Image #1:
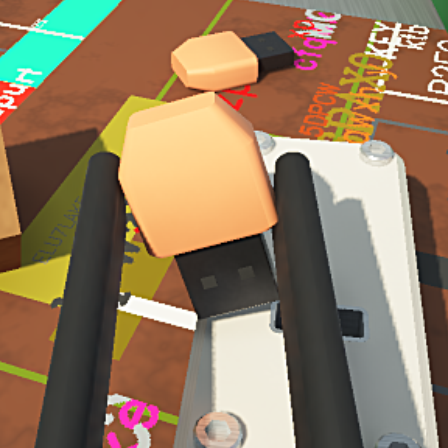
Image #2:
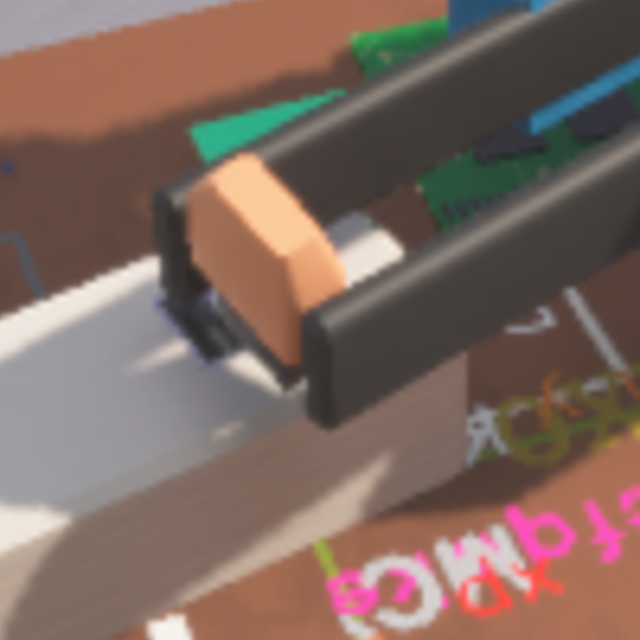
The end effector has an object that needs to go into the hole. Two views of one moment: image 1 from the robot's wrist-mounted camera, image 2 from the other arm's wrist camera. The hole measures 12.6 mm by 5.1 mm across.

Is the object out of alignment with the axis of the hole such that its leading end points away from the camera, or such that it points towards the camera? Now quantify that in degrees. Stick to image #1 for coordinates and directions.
8° towards
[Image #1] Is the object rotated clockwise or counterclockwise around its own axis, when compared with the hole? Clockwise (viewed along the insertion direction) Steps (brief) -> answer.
Across its leading end, its midline runs from (198, 311) to (280, 291)
Matched to the hole, that would run from (199, 307) to (280, 294)
So it's rolled about 8° counterclockwise
So: counterclockwise
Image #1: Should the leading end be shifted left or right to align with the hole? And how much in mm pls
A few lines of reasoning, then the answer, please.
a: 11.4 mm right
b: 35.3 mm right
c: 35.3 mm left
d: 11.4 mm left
Leading end at (239, 301), hole at (319, 320)
Gap along the axis ≈ 4.6 mm
Pushed straight in, it lands at (238, 324)
Its miss has a component of 80.1 px left
Scale that way ≈ 7.03 px/mm
Offset = 80.1 / 7.03 = 11.4 mm
So: a
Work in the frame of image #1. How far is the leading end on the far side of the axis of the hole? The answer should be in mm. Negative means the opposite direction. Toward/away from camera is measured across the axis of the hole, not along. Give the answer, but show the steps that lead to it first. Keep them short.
Image #1: leading end at (239, 301), hole at (319, 320)
Image #2: leading end at (267, 344), hole at (202, 324)
Let g be the gap along the axis, d the offset away from image #1's camera, and s the offset to the right in image #1
s ≈ -11.4 mm
In image #1 it looks 0.9 mm out along the axis: 0.68 g + 0.73 d + 0.05 s = 0.9
In image #2 it looks -2.9 mm out along the axis: 0.74 g - 0.28 d + 0.61 s = -2.9
Solving: g = 4.6 mm, d = -2.3 mm
So: -2.3
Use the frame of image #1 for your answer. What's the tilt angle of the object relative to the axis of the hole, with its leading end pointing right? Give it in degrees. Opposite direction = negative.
19
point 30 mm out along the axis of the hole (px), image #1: (336, 151)
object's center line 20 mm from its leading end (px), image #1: (196, 179)
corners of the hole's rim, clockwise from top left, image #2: (156, 301), (195, 285), (249, 348), (209, 365)
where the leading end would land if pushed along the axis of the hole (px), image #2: (270, 374)
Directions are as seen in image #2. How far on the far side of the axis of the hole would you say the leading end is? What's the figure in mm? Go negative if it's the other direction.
-9.2
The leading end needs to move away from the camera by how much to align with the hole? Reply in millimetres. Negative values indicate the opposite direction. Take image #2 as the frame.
9.2
